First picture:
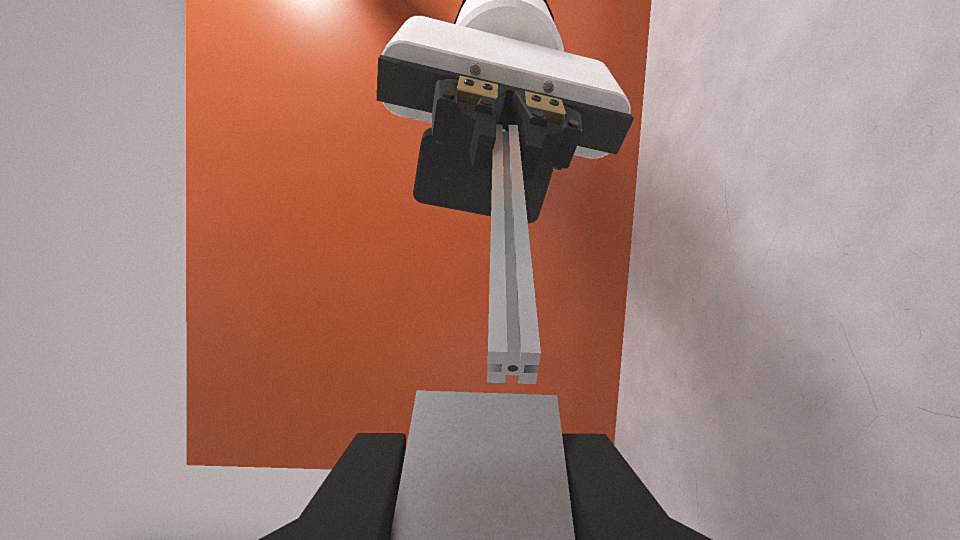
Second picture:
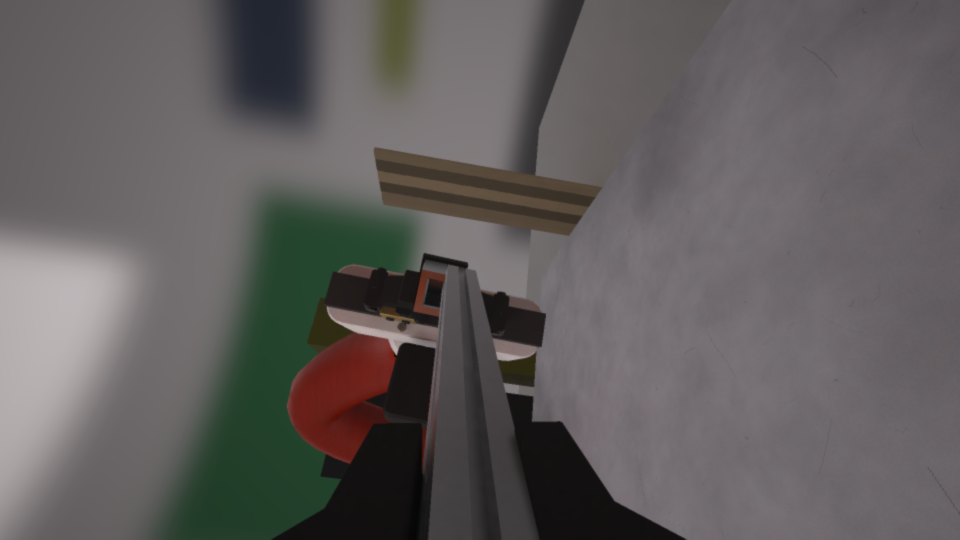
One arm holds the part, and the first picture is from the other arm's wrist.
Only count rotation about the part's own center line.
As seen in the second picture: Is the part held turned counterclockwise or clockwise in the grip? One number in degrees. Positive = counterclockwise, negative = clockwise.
-12

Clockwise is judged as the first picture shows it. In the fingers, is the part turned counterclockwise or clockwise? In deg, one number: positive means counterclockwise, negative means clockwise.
+12

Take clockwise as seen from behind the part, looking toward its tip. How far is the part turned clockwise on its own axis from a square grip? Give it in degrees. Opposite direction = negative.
+12

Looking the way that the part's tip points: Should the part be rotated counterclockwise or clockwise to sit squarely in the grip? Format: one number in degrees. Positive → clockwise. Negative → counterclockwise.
-12

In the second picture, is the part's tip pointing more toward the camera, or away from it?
Away
